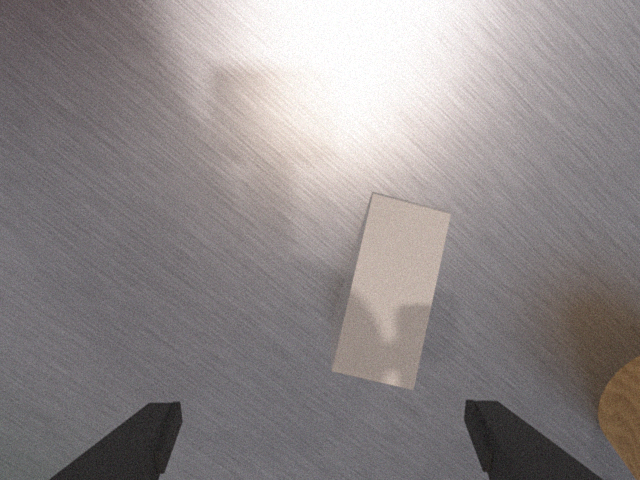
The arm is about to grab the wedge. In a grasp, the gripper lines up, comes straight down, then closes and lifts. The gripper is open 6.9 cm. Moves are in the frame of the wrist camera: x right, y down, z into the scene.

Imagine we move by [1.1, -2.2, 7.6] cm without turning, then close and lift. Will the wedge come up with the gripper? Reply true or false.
false

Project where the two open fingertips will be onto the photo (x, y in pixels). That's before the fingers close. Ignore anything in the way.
[260, 290] and [439, 289]
